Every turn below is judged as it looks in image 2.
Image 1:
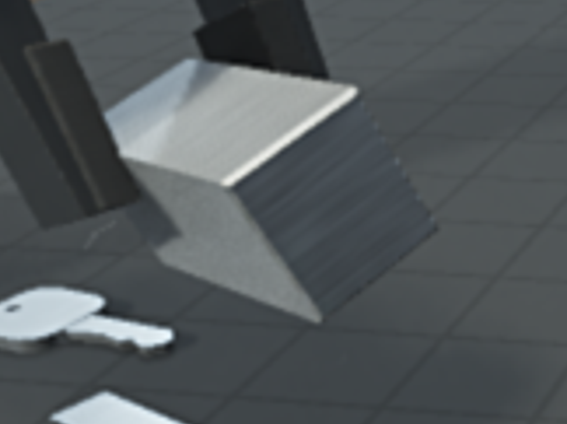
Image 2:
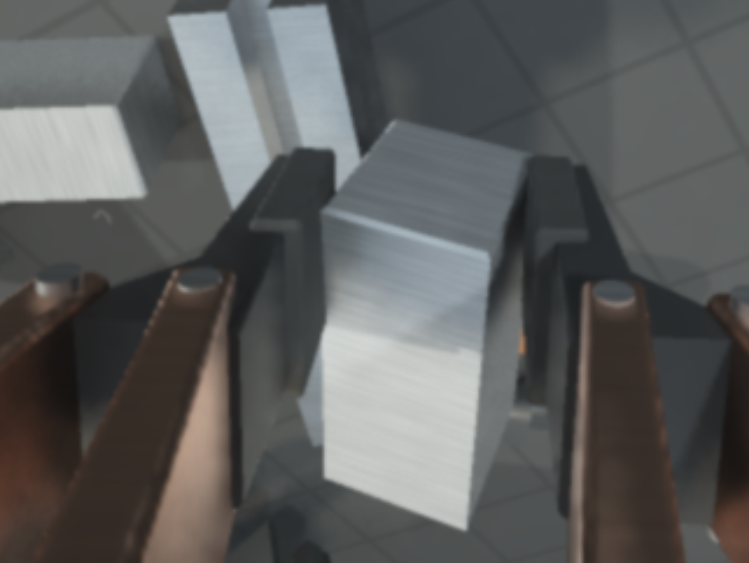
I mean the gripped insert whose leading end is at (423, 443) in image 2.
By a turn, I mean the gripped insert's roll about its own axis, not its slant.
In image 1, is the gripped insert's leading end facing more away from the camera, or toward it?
Toward
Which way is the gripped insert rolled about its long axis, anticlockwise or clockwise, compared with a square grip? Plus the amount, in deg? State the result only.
Clockwise, 18 degrees
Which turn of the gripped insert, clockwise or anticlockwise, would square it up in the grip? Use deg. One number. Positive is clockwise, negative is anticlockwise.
-18
